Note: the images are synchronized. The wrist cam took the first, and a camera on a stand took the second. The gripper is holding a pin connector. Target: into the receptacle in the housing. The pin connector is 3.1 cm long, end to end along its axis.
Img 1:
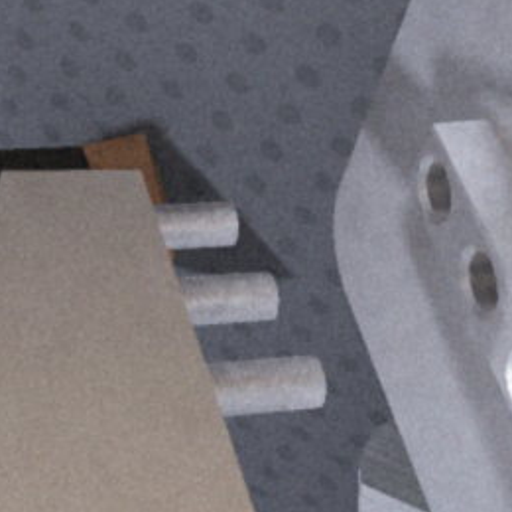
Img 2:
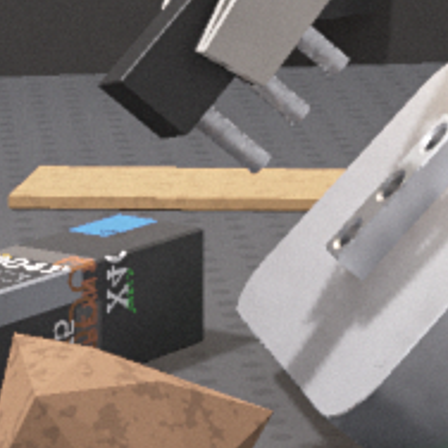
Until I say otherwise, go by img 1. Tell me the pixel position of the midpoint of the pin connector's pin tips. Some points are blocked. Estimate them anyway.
(269, 295)
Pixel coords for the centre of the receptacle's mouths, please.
(478, 282)
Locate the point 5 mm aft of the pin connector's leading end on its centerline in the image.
(222, 299)
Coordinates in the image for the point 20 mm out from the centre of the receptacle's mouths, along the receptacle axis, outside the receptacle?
(295, 302)
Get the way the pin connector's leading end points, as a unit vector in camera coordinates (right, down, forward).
[0.97, -0.01, 0.23]
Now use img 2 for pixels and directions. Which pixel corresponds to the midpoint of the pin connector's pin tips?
(301, 115)
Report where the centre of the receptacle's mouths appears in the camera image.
(391, 184)
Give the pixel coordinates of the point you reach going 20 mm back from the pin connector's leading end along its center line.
(220, 46)
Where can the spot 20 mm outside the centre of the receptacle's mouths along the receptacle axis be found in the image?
(314, 119)
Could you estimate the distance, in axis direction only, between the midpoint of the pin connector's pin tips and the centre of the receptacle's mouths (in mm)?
22.5
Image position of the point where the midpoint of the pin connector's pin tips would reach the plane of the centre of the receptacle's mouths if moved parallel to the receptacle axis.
(387, 189)
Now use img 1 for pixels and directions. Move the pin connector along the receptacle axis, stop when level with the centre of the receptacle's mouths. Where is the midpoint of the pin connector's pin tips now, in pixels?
(473, 273)
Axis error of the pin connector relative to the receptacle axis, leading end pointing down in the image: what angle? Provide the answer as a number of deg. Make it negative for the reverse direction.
1.7
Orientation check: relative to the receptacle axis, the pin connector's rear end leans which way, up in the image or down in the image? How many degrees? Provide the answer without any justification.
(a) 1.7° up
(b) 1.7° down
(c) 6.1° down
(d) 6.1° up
a
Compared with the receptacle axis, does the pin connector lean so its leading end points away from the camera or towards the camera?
Away
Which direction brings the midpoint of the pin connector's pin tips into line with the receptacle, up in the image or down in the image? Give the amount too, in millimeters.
0.9 mm down
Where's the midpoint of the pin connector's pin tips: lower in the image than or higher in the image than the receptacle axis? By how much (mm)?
0.9 mm higher
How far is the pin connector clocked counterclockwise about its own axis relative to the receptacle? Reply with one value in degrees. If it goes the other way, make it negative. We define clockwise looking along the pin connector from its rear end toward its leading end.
16.4
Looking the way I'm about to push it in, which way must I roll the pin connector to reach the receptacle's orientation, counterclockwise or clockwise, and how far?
Clockwise, 16.4°.
